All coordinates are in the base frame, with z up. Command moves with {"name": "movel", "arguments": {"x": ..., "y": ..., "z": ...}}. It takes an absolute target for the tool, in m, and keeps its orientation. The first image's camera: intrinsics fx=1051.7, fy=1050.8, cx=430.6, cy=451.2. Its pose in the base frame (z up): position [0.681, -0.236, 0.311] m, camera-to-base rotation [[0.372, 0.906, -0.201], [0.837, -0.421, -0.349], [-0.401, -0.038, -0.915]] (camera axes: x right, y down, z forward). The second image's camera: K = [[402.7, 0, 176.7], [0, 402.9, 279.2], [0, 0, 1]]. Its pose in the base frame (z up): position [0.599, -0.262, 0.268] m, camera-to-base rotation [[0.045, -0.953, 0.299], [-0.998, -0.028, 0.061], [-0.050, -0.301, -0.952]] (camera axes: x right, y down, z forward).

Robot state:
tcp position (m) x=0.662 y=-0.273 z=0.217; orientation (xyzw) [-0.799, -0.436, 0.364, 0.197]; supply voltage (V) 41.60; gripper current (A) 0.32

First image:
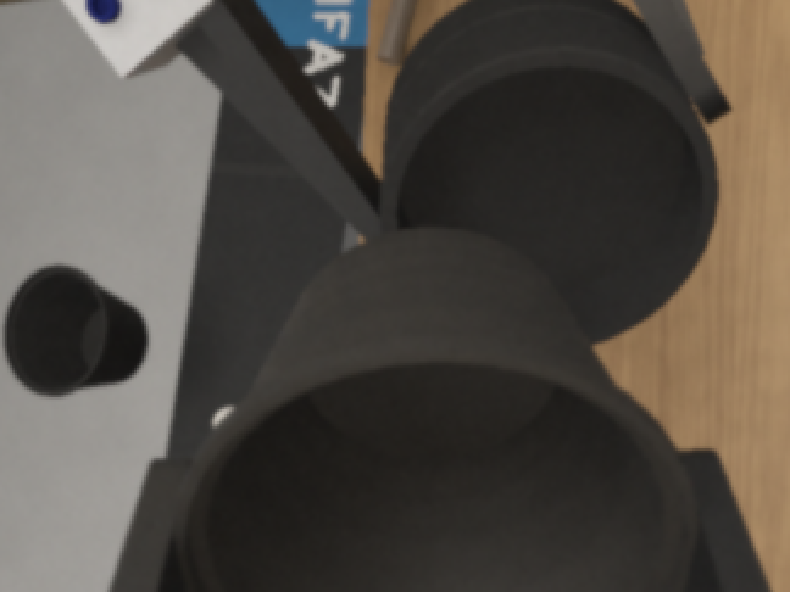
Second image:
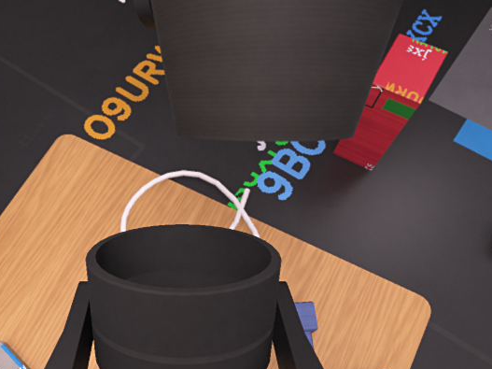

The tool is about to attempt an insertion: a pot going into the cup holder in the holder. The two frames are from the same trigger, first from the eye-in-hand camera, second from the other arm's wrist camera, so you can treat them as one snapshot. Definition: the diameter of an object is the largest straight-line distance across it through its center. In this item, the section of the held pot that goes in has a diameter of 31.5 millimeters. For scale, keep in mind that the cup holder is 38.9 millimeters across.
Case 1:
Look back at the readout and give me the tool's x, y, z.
x=0.662 y=-0.273 z=0.217

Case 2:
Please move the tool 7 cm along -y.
{"name": "movel", "arguments": {"x": 0.662, "y": -0.343, "z": 0.217}}

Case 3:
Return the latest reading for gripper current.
0.32 A
